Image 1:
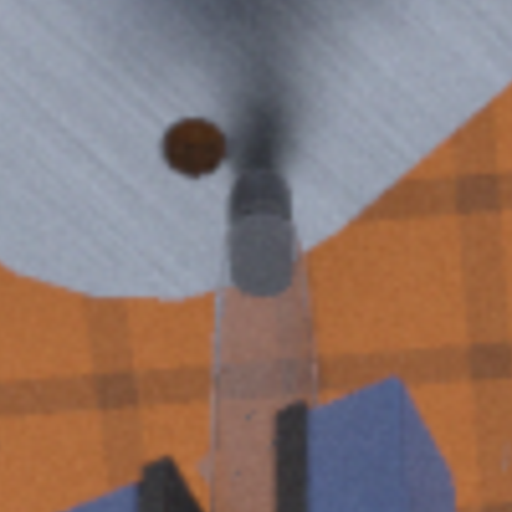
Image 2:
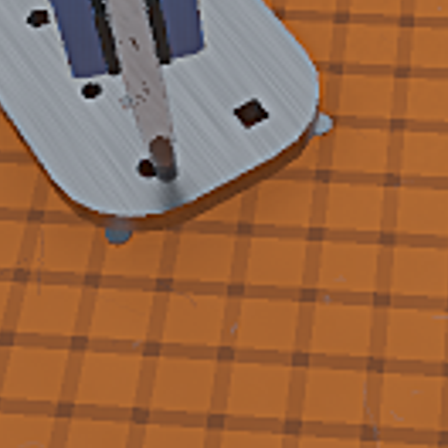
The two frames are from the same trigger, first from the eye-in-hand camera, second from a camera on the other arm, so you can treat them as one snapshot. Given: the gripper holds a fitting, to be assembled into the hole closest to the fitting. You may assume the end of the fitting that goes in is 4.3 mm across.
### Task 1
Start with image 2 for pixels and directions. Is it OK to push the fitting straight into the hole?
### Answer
Not yet. Swing the fitting's tail end 5 degrees farther from the camera, pivoting on its tip. Shift the fitting 3.1 mm left and 4.0 mm farther from the camera. Then guide it straight in.
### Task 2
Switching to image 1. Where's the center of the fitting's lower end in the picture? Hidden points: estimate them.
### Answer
(260, 195)
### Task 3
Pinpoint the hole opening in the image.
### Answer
(194, 149)
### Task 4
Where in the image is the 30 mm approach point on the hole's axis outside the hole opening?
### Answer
(180, 370)
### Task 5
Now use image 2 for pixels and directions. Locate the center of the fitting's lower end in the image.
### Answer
(167, 173)
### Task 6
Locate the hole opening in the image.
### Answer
(149, 167)
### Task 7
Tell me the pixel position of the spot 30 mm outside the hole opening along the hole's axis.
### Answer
(123, 62)
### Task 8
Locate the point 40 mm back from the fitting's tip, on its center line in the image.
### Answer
(134, 42)
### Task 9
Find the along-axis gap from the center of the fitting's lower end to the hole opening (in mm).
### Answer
2.4 mm
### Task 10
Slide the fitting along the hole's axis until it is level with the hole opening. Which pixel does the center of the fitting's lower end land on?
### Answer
(168, 180)
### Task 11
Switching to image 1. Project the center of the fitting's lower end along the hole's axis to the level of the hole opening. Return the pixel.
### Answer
(260, 179)
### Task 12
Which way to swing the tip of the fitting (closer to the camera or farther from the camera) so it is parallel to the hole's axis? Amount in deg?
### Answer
Farther, 5 degrees
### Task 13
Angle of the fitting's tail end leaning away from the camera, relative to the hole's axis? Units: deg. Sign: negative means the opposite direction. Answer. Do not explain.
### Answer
5
